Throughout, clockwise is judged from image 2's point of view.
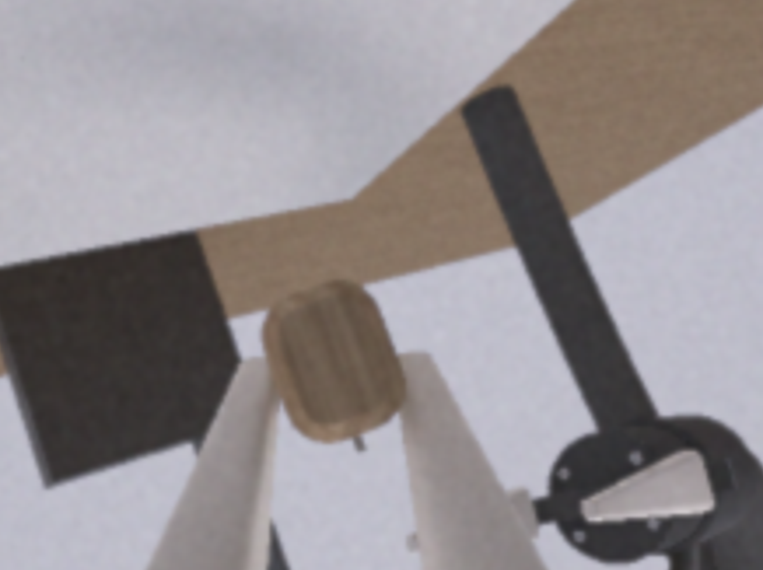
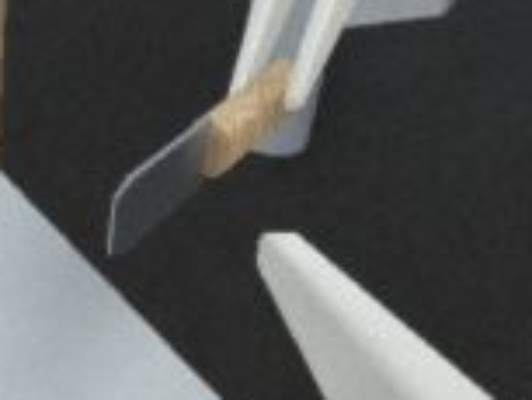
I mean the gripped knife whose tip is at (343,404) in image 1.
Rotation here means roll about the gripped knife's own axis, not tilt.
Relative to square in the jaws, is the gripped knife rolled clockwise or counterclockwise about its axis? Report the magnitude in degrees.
18 deg clockwise
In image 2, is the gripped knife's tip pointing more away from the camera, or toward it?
Toward
